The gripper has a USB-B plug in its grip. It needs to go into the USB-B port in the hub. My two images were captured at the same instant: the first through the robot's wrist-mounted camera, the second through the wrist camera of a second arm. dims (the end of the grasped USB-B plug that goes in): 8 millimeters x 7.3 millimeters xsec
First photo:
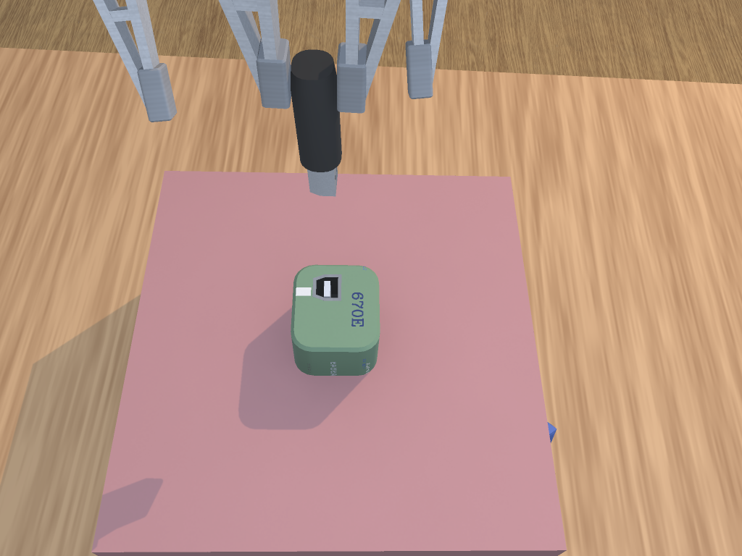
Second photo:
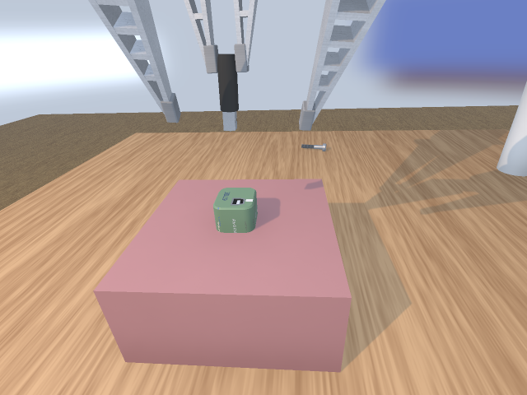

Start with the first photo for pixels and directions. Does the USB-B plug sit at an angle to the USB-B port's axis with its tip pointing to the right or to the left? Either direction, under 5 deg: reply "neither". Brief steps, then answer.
Tip at [323, 185]
30 mm back along its center line: [316, 107]
If it were straight, that would be at [321, 107]
The difference has a component of 4.8 px to the left
At about 4.12 px/mm, that's 4.8 / 4.12 = 1.2 mm
Its tail end leans asin(1.2 / 30) = 2° that way, so its tip points to the right
Final answer: neither
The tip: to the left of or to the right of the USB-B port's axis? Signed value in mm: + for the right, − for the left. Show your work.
Tip at [323, 185], USB-B port at [327, 287]
Gap along the axis ≈ 54.1 mm
Pushed straight in, it lands at [327, 283]
Its miss has a component of 0.1 px to the right
Scale that way ≈ 2.87 px/mm
Offset = 0.1 / 2.87 = 0.0 mm
Final answer: 0.0
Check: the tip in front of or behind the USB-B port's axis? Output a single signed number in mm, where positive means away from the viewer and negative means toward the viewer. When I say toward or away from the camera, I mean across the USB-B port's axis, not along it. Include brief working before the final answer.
The first photo: tip at [323, 185], USB-B port at [327, 287]
The second photo: tip at [230, 129], USB-B port at [238, 201]
Let g be the gap along the axis, d the offset away from the first photo's camera, and s the offset to the right in the first photo
s ≈ 0.0 mm
In the first photo it looks 28.8 mm out along the axis: 0.51 g + 0.86 d = 28.8
In the second photo it looks 46.5 mm out along the axis: 0.87 g - 0.48 d + 0.07 s = 46.5
Solving: g = 54.2 mm, d = 1.4 mm
Final answer: 1.4
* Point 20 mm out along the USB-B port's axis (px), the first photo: [326, 256]
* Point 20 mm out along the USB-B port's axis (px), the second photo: [235, 176]
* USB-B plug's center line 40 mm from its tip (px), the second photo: [226, 60]
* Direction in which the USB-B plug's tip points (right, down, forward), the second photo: [0.00, 0.88, 0.48]
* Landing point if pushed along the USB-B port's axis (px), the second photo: [237, 202]
